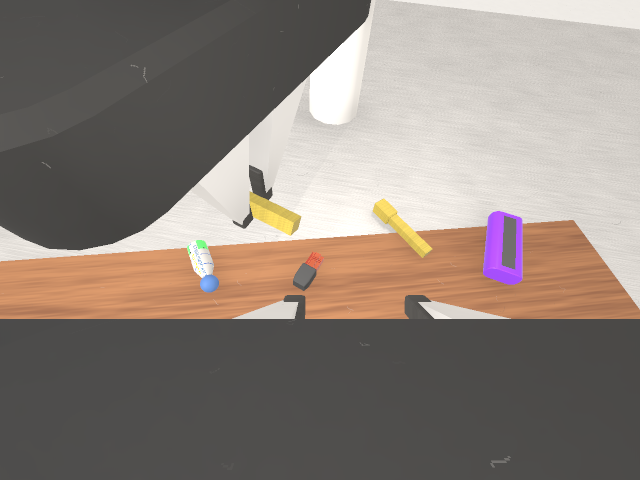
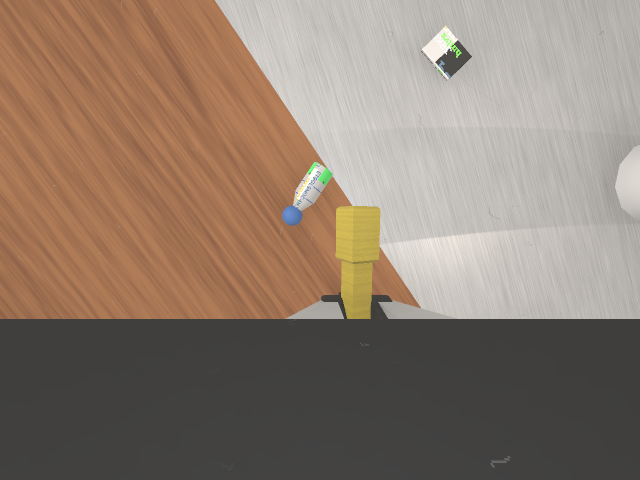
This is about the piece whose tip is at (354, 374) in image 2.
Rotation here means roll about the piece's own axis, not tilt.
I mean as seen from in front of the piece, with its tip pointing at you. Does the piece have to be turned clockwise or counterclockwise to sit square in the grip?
Counterclockwise
